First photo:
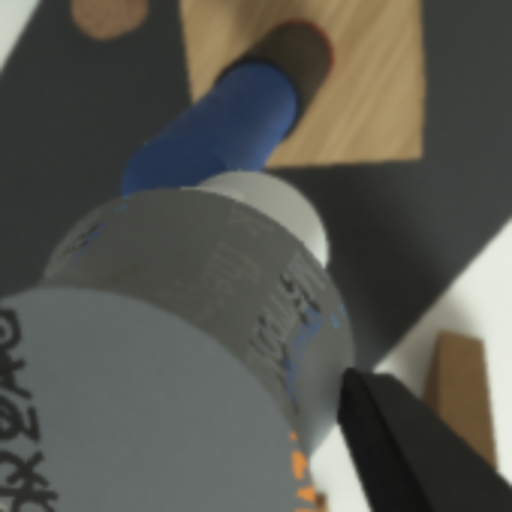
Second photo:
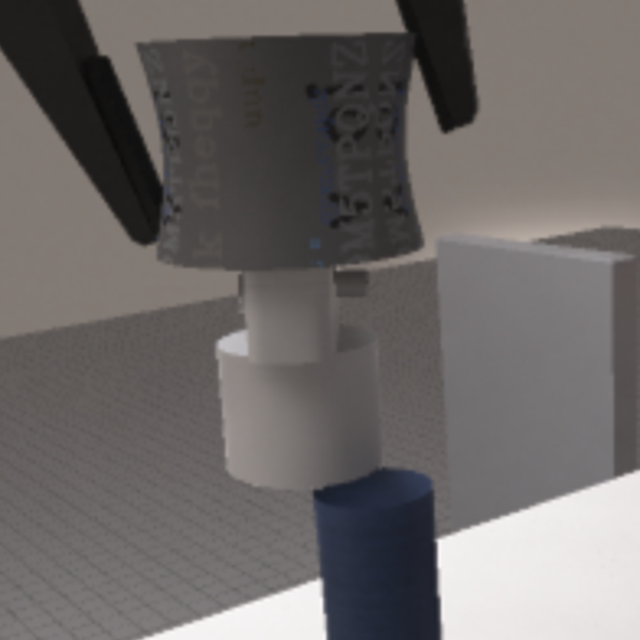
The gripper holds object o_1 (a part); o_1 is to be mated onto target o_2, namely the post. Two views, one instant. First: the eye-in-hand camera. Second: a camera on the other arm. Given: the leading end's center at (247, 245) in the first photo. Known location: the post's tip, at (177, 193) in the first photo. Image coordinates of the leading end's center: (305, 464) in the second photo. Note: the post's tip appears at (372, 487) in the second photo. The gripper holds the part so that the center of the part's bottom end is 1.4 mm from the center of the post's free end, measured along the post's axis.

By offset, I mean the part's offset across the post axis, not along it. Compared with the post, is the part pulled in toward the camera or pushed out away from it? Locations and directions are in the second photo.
Pushed out
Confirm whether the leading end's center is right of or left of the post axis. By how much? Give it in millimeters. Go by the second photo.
left, 9 mm
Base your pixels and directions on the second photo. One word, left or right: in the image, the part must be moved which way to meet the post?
right
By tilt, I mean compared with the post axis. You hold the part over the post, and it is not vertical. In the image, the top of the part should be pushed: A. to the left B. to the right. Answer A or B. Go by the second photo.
A
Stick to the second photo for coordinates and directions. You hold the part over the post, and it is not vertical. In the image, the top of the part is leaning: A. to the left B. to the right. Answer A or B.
B
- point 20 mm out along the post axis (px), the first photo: (136, 240)
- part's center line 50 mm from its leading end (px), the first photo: (131, 435)
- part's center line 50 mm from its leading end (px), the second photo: (282, 103)
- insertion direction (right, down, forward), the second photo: [0.06, 0.94, 0.32]
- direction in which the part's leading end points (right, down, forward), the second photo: [0.03, 0.95, 0.31]
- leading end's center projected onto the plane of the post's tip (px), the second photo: (306, 473)
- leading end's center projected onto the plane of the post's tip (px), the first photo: (249, 242)
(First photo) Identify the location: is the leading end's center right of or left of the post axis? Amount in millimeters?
right, 11 mm
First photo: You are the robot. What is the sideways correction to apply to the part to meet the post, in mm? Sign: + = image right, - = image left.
-11 mm
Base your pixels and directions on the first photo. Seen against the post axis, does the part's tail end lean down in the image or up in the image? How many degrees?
down, 1°
